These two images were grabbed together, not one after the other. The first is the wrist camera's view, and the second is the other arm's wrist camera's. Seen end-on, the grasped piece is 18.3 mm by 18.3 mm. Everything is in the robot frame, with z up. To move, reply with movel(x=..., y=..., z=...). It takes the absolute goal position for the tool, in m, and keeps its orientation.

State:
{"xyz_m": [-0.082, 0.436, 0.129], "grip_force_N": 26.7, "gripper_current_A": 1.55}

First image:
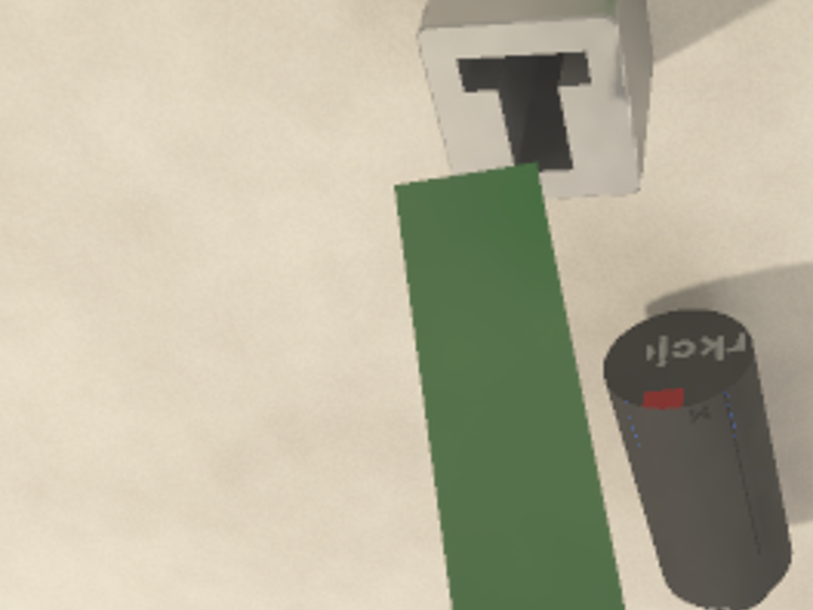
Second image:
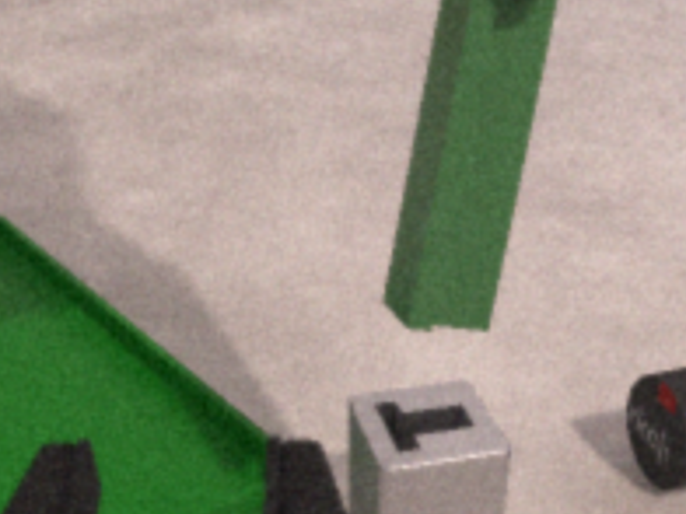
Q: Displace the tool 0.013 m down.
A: movel(x=-0.082, y=0.436, z=0.116)
